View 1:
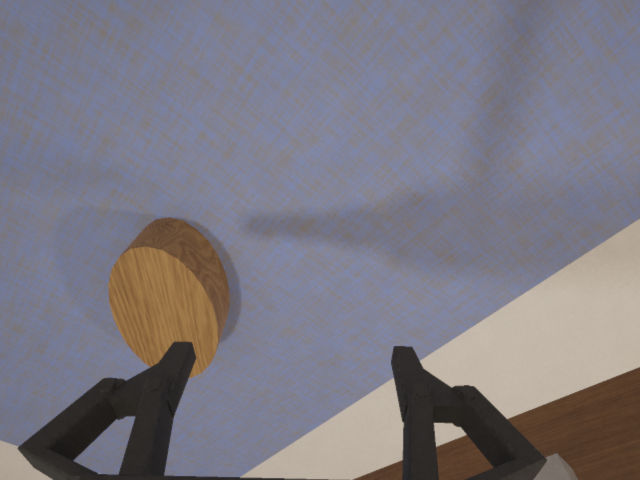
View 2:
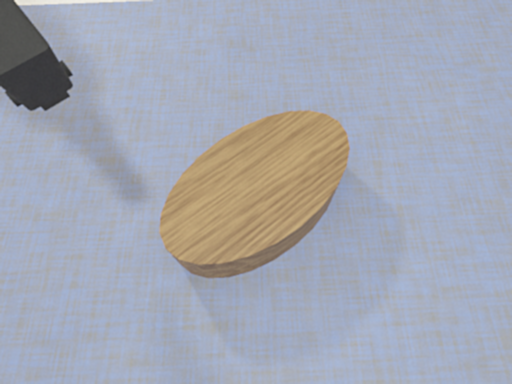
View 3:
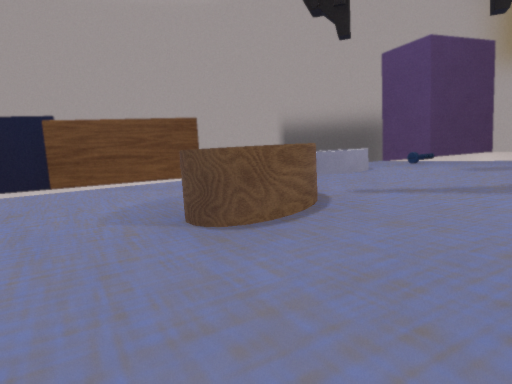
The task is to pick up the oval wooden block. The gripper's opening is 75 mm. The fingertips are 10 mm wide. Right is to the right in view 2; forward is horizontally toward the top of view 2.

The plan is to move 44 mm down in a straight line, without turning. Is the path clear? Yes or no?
Yes
